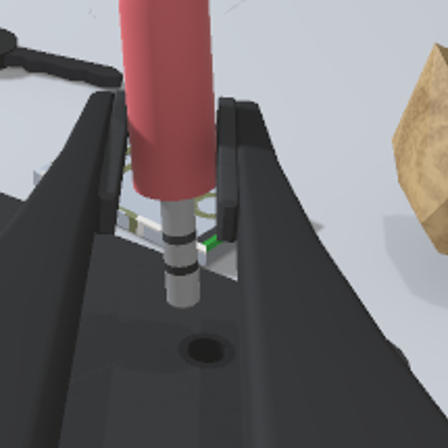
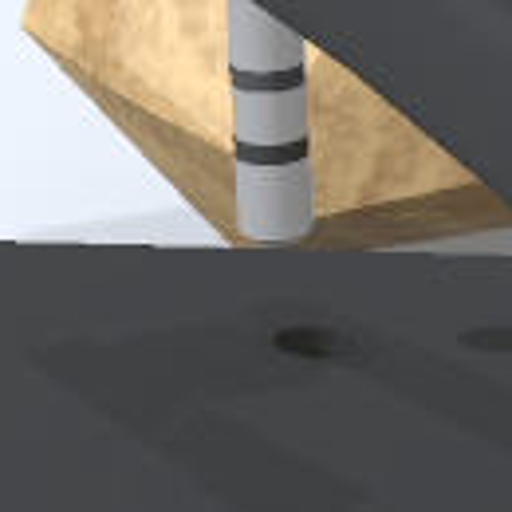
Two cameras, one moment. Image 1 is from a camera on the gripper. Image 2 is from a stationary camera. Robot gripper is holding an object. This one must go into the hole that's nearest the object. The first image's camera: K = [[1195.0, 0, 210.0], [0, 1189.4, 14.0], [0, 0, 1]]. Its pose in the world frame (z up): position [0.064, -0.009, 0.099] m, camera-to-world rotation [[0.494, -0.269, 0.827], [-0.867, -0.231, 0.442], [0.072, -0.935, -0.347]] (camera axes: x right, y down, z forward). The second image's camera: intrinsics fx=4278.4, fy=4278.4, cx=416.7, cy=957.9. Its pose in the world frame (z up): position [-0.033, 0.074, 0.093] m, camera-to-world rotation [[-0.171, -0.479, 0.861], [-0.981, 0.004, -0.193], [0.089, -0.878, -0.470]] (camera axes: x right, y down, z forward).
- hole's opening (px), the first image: (206, 350)
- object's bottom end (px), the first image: (183, 302)
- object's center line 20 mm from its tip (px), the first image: (172, 126)
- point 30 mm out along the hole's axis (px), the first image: (228, 93)
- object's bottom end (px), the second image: (276, 237)
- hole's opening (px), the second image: (316, 343)
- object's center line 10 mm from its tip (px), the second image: (265, 32)
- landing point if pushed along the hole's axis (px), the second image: (267, 351)
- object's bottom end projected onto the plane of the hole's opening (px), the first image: (180, 347)

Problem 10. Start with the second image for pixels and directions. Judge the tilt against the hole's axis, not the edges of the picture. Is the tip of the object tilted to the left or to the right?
The tip is tilted to the right.

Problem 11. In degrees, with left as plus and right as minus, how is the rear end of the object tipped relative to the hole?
+7°

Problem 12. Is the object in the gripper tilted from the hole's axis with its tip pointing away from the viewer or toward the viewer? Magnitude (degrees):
3° away

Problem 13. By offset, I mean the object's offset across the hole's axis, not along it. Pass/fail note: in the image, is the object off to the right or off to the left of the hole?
Off to the left

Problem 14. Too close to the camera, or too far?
Too close.

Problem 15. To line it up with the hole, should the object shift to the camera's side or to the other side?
the other side

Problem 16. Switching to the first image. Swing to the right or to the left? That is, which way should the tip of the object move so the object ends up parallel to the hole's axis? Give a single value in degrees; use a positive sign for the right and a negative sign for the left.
-7
